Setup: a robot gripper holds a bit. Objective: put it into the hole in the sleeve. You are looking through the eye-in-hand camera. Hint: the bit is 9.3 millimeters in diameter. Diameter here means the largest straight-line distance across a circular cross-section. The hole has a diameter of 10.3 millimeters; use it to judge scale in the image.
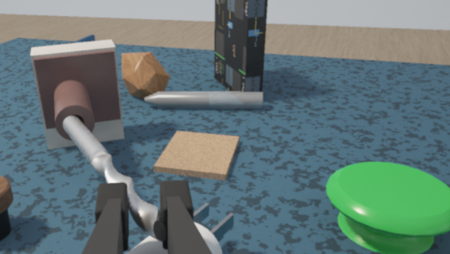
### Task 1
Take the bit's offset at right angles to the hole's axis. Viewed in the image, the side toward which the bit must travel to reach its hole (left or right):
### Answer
Right
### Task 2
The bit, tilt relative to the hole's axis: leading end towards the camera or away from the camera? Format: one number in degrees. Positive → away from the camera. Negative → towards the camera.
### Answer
1
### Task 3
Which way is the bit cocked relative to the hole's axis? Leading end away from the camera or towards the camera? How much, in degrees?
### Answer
away, 1 degree
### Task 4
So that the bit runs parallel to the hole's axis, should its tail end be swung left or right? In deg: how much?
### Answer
left, 13 degrees
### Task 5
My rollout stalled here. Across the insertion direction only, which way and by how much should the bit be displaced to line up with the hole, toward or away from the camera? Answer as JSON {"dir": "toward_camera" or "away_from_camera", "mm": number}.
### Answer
{"dir": "away_from_camera", "mm": 3.3}
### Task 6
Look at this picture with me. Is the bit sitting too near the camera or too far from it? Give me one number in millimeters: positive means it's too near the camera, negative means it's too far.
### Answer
+3.3 mm
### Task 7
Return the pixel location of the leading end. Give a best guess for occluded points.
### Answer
(71, 123)
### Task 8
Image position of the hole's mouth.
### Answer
(75, 123)
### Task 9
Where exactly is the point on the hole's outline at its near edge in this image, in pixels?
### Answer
(74, 114)
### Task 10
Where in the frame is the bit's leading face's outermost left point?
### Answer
(64, 124)
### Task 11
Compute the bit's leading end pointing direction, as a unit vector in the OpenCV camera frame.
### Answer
[-0.44, -0.37, 0.82]
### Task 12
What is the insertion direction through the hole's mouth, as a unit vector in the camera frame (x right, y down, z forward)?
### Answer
[-0.23, -0.43, 0.87]
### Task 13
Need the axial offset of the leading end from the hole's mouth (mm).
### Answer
7.3 mm
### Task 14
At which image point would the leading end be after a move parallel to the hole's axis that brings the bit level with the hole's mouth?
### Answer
(70, 118)
